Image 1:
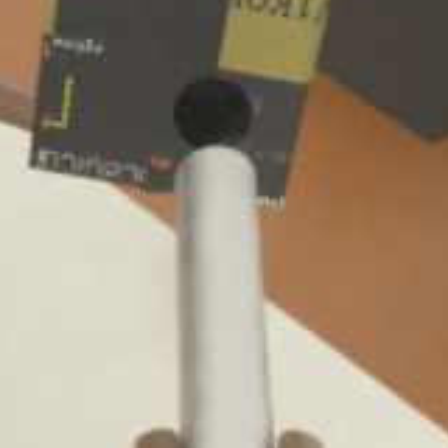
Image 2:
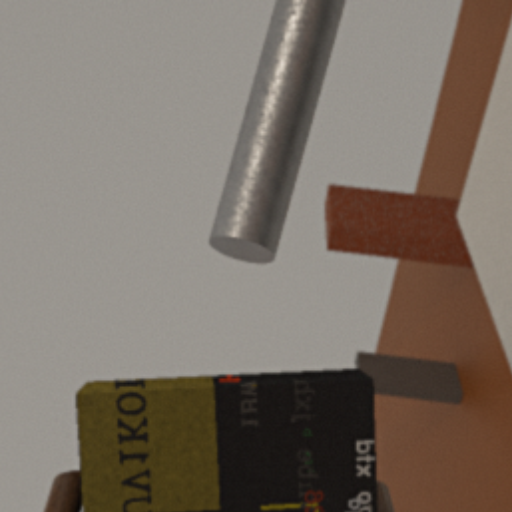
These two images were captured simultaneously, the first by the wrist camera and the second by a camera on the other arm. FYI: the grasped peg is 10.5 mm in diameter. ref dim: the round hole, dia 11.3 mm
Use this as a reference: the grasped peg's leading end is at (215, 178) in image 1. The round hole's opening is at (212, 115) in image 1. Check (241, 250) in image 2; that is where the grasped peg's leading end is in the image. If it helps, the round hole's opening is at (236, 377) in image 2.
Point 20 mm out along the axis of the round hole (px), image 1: (209, 165)
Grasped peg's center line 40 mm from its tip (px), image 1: (225, 418)
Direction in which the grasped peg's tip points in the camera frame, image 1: [-0.02, -0.79, 0.61]
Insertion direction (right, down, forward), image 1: [0.03, -0.53, 0.84]
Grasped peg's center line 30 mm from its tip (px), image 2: (292, 66)
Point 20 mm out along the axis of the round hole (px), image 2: (230, 245)
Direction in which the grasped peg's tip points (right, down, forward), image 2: [-0.27, 0.96, -0.05]
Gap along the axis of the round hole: 19.4 mm
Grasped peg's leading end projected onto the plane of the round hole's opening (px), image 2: (247, 377)
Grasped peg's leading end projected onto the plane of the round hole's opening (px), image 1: (217, 128)
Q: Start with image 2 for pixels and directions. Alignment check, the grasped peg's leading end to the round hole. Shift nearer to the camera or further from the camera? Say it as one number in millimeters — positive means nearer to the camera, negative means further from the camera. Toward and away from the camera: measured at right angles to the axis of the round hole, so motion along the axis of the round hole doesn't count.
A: 1.4
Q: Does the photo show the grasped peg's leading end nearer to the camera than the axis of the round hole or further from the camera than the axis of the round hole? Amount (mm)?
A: Further, 1.4 mm
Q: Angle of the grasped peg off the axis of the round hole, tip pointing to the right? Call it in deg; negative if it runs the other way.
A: -18
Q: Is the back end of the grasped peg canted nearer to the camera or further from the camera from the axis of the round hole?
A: Further
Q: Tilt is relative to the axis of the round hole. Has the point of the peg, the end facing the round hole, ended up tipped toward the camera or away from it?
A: Toward the camera
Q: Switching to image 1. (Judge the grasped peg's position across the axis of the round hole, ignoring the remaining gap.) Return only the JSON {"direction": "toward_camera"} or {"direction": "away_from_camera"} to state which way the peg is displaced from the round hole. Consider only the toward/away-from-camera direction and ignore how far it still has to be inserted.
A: {"direction": "away_from_camera"}
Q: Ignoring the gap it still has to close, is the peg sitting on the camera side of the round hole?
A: No
